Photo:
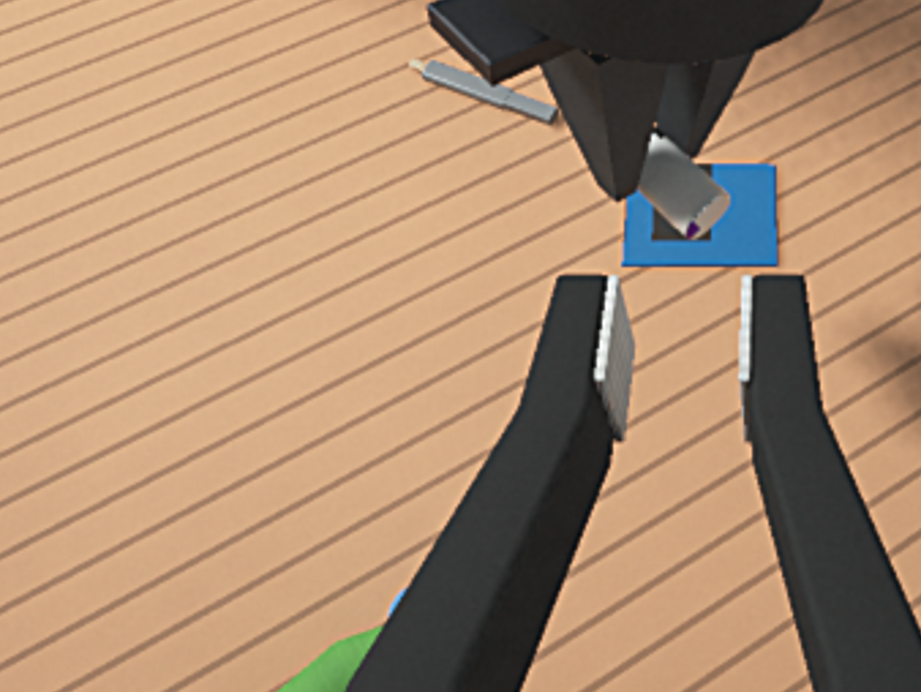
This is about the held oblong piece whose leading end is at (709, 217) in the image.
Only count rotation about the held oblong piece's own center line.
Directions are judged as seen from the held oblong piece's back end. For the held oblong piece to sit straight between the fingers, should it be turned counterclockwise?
Yes

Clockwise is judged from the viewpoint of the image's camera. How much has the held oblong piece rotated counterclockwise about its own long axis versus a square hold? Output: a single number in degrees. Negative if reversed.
+27.2

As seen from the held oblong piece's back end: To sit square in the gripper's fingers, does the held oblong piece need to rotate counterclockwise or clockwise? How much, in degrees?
Counterclockwise, 27.2 degrees

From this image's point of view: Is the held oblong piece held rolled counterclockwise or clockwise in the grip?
Counterclockwise
